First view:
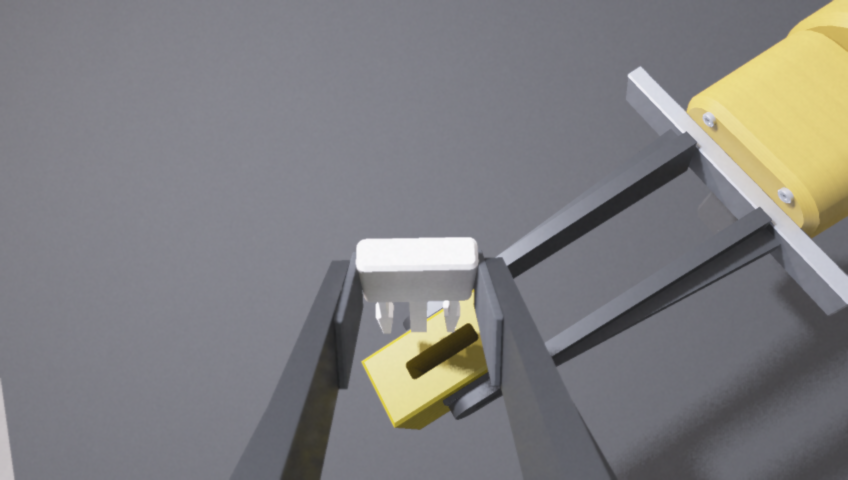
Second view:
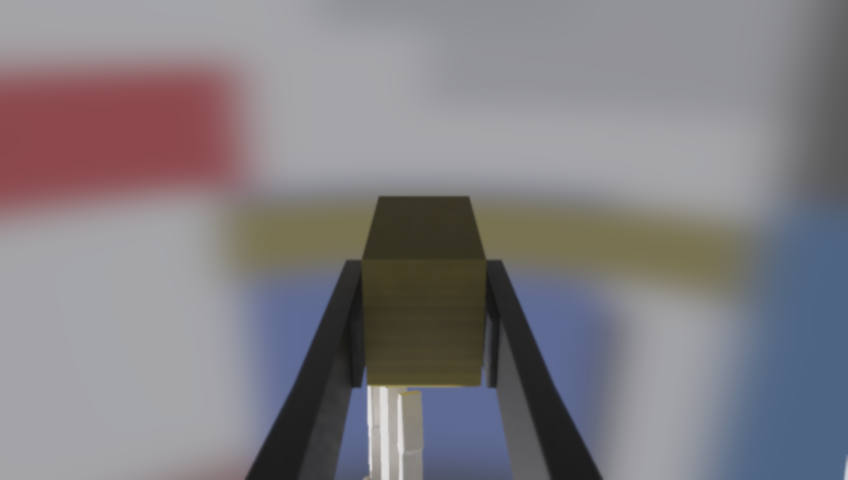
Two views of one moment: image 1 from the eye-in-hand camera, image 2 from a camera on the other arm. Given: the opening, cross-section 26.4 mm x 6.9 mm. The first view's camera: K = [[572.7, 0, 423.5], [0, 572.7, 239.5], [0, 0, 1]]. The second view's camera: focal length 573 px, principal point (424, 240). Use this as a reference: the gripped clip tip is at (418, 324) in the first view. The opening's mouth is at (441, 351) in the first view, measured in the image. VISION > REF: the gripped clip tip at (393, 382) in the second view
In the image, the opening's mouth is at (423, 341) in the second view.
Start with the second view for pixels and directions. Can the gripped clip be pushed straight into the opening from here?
Not yet. Tilt the gripped clip's tail end 18 deg away from the camera, pivoting on its leading end. Twist it 27 deg counterclockwise, as seen from its tail end. Shift the gripped clip 8 mm right and 1 mm towards the camera. Then slide it straight in.
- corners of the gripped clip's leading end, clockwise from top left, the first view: (383, 317), (453, 315), (454, 332), (383, 333)
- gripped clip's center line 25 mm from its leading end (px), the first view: (418, 294)
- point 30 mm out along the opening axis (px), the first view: (415, 335)
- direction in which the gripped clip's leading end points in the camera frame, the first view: [0.00, 0.47, 0.89]
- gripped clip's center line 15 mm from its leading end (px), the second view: (394, 439)
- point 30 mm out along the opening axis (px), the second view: (423, 438)
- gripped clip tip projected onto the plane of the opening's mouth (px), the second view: (392, 341)
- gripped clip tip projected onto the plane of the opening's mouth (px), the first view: (429, 331)
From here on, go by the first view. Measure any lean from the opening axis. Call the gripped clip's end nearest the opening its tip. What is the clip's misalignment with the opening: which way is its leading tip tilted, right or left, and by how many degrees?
Left, 16 degrees
